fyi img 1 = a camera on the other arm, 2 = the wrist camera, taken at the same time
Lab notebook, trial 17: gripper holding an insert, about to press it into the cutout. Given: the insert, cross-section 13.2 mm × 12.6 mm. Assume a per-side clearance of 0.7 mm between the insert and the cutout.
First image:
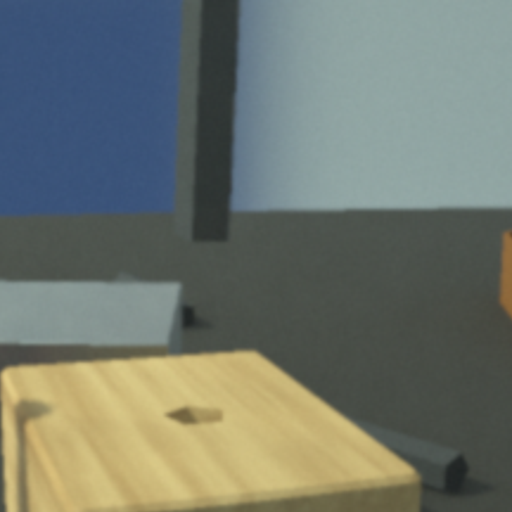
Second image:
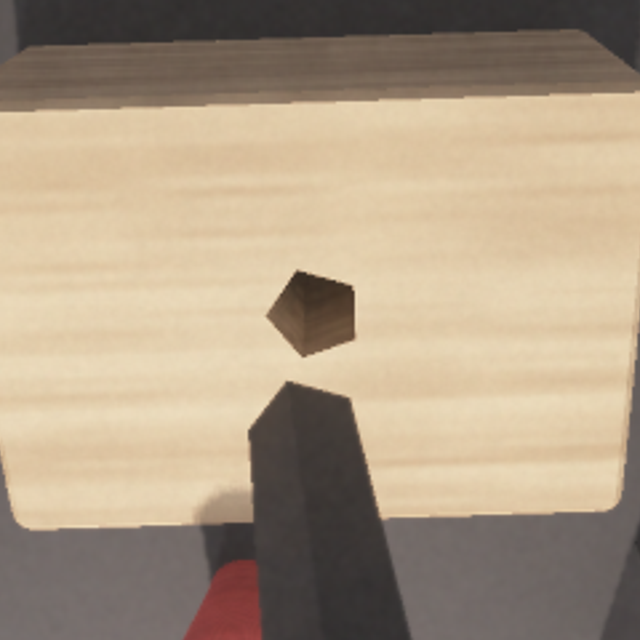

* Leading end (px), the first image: [203, 235]
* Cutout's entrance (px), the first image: [195, 415]
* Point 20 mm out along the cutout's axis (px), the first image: [196, 332]
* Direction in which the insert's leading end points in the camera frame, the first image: [-0.05, 0.96, 0.28]
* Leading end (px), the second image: [304, 428]
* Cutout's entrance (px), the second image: [314, 314]
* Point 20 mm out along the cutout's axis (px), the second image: [311, 366]
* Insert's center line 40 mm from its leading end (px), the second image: [336, 626]
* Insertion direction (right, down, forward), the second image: [-0.02, -0.49, 0.87]
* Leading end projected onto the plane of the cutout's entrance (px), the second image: [312, 303]
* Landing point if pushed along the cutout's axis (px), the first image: [202, 414]
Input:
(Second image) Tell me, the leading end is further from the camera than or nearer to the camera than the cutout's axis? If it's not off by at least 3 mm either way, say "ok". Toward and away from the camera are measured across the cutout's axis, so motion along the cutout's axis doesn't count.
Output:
ok
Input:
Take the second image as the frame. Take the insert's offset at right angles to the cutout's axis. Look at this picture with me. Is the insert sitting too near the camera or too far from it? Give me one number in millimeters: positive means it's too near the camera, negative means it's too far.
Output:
+2 mm
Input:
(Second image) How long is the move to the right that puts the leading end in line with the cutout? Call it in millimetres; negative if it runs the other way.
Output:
0
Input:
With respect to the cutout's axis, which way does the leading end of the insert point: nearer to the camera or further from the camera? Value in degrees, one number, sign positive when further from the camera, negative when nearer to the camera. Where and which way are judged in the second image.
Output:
1
